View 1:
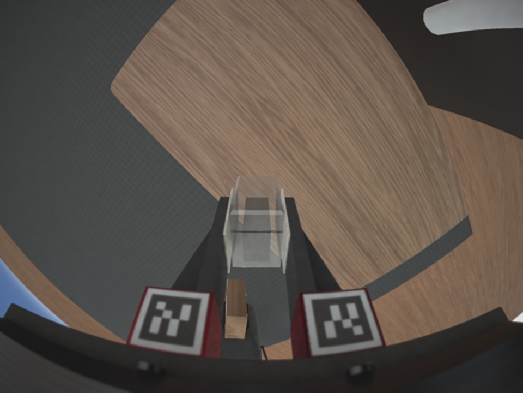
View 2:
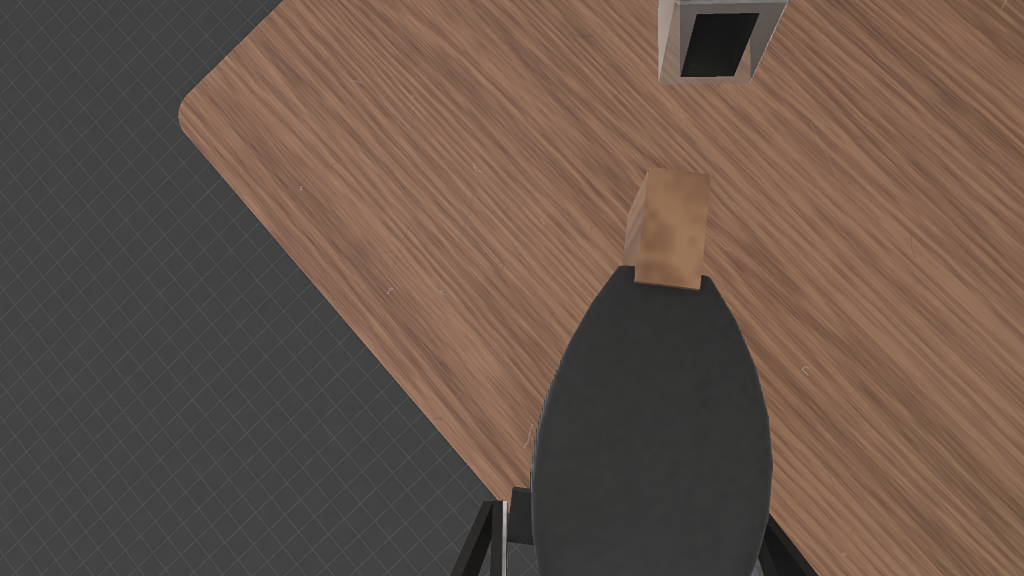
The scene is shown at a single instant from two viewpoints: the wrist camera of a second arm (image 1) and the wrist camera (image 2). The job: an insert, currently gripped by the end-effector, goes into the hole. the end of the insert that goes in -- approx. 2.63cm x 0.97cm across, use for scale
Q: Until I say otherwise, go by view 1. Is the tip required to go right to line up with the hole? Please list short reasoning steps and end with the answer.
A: Tip at (236, 296), hole at (256, 241)
Gap along the axis ≈ 28.9 mm
Pushed straight in, it lands at (233, 251)
Its miss has a component of 23.5 px left
Scale that way ≈ 2.32 px/mm
Offset = 23.5 / 2.32 = 10.1 mm
Answer: yes
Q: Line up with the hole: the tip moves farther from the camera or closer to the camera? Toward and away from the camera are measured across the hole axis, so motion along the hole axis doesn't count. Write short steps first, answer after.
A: View 1: tip at (236, 296), hole at (256, 241)
View 2: tip at (666, 192), hole at (716, 47)
Let g be the gap along the axis, d the offset away from view 1's camera, and s the offset to the right in view 1
s ≈ -10.1 mm
In view 1 it looks 27.5 mm out along the axis: 0.81 g - 0.58 d - 0.03 s = 27.5
In view 2 it looks 23.1 mm out along the axis: 0.91 g + 0.4 d + 0.08 s = 23.1
Solving: g = 29.1 mm, d = -6.3 mm
Answer: farther
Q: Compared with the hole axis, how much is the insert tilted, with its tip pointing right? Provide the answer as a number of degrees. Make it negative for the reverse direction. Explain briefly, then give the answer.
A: Tip at (236, 296)
50 mm back along its center line: (232, 346)
If it were straight, that would be at (240, 346)
The difference has a component of 8.6 px left
At about 1.58 px/mm, that's 8.6 / 1.58 = 5.4 mm
Its tail end leans asin(5.4 / 50) = 6° that way, so its tip points right
Answer: 6
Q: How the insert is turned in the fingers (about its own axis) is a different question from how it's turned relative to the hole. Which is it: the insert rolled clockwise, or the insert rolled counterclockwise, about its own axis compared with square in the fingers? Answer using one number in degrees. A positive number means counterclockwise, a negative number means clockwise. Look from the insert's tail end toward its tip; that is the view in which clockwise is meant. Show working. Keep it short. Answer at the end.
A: Across its tip, its midline runs from (227, 296) to (245, 297)
Square in the fingers, that would run from (227, 296) to (245, 297)
So it's rolled about 0°
Answer: 0
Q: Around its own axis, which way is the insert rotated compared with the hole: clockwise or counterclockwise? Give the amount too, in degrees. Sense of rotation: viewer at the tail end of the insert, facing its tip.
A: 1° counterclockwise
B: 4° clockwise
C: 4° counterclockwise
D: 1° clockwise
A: B
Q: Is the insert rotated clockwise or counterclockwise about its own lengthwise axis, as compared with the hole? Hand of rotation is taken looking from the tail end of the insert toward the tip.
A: clockwise
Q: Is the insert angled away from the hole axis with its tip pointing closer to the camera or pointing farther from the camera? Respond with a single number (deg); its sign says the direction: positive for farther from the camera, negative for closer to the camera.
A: 1
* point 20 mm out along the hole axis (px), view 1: (256, 274)
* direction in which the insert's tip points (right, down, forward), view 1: [0.13, -0.91, -0.40]
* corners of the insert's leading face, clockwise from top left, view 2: (649, 166), (709, 174), (680, 214), (630, 207)
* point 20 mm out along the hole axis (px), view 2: (718, 154)
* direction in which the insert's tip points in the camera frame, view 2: [0.13, -0.98, 0.16]
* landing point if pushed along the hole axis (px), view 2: (665, 31)
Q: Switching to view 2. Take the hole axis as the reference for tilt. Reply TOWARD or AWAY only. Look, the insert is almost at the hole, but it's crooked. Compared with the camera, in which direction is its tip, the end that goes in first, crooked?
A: AWAY
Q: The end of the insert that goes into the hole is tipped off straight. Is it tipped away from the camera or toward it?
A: away
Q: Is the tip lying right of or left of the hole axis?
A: left
